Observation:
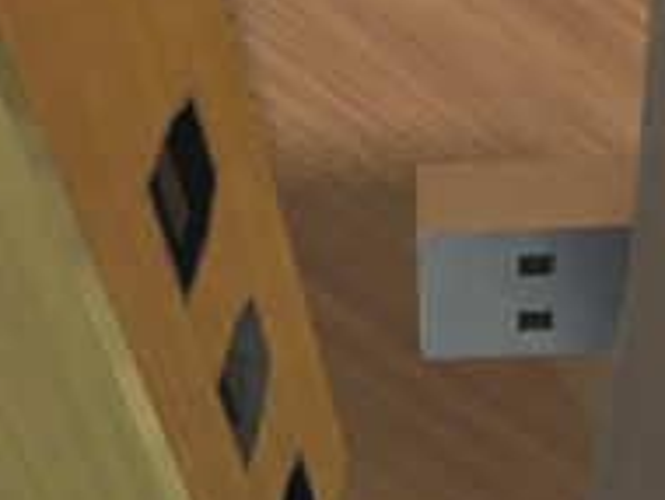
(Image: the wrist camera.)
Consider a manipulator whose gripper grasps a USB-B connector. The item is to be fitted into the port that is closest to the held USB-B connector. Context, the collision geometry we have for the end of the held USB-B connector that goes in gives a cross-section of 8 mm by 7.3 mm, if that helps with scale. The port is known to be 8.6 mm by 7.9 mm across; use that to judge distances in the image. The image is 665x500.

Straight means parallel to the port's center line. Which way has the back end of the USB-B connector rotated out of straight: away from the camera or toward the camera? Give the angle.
Away from the camera, 10.7°

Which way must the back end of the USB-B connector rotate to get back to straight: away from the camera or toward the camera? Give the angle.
Toward the camera, 10.7°

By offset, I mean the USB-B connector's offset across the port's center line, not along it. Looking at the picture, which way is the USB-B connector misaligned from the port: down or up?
Down

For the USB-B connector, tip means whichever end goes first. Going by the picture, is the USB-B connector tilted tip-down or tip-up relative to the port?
tip-down

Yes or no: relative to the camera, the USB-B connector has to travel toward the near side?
No
